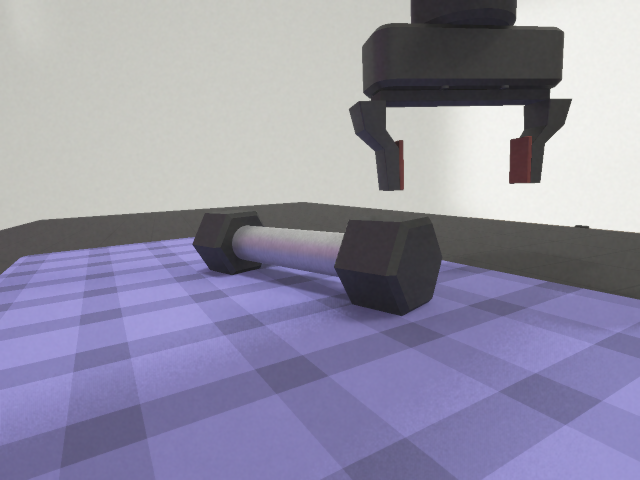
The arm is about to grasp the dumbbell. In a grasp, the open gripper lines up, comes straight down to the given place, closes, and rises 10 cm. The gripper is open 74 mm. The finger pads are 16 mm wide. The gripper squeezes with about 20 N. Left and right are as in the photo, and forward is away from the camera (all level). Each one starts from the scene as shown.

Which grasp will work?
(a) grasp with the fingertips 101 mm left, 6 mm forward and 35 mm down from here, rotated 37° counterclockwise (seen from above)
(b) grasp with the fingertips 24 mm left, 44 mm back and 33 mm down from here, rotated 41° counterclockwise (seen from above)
(a)

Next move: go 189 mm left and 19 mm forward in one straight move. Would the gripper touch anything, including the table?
No
